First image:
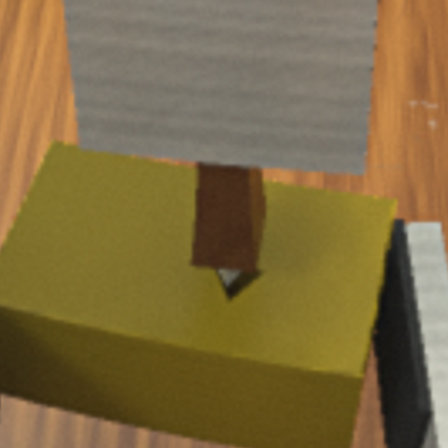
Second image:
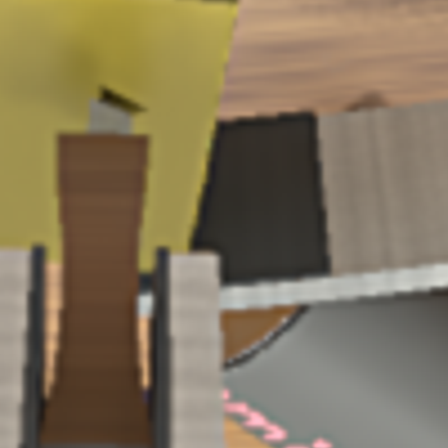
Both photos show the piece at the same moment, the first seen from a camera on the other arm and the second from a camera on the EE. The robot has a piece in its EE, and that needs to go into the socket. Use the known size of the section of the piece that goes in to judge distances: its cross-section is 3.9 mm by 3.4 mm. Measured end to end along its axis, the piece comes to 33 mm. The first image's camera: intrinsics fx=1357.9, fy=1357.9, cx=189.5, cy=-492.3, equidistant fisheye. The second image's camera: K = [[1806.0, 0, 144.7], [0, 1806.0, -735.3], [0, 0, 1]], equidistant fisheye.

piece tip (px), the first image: [230, 268]
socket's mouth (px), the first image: [235, 278]
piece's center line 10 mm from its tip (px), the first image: [228, 197]
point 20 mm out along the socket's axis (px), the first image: [241, 125]
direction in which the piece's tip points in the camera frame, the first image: [0.03, 0.93, 0.36]
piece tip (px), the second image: [103, 113]
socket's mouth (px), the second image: [115, 107]
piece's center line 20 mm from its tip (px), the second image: [98, 311]
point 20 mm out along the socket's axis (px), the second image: [109, 300]
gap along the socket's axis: 0 mm
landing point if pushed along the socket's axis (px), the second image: [103, 112]
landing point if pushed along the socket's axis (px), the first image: [230, 269]
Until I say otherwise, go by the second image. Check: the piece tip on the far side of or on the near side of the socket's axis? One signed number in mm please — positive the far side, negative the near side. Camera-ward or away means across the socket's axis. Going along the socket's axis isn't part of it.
1
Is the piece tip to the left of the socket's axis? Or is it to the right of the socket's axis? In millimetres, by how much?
1 mm left
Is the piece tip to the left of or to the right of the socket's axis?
left
